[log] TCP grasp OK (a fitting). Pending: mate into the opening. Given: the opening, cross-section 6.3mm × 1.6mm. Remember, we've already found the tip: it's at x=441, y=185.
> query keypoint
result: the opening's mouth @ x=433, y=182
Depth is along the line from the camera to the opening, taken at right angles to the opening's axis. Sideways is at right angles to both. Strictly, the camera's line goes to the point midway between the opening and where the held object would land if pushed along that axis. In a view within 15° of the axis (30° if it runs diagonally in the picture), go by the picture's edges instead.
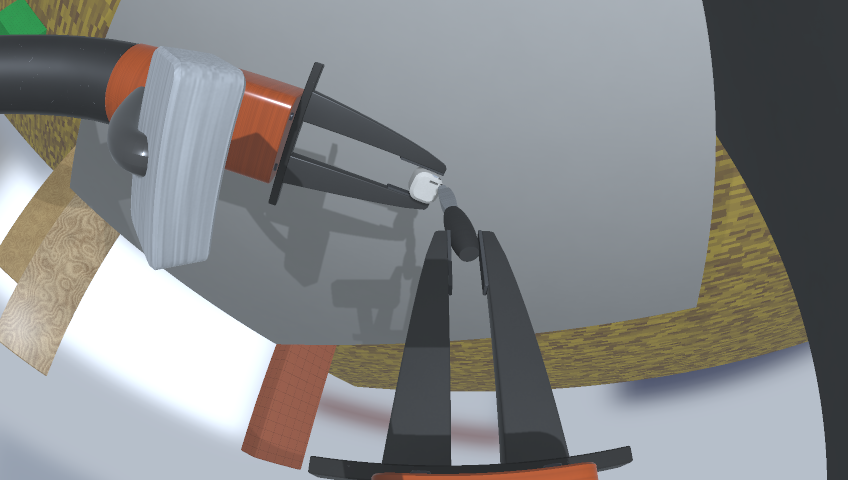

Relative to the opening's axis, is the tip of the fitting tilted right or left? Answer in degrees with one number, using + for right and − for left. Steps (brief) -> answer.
Tip at x=441, y=185
50 mm back along its center line: x=454, y=217
If it were straight, that would be at x=455, y=216
The difference has a component of 1.2 px left
At about 1.83 px/mm, that's 1.2 / 1.83 = 0.7 mm
Its back end leans asin(0.7 / 50) = 1° that way, so its tip points right
=> 1
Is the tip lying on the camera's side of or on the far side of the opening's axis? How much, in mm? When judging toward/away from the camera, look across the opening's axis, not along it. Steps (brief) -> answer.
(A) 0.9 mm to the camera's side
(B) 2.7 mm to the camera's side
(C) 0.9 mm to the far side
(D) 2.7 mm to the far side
Tip at x=441, y=185, opening at x=433, y=182
Gap along the axis ≈ 3.4 mm
Pushed straight in, it lands at x=440, y=184
Its miss has a component of 3.7 px away from the camera
Scale that way ≈ 1.37 px/mm
Offset = 3.7 / 1.37 = 2.7 mm
=> D
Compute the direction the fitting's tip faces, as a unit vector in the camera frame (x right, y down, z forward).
[-0.10, -0.48, 0.87]
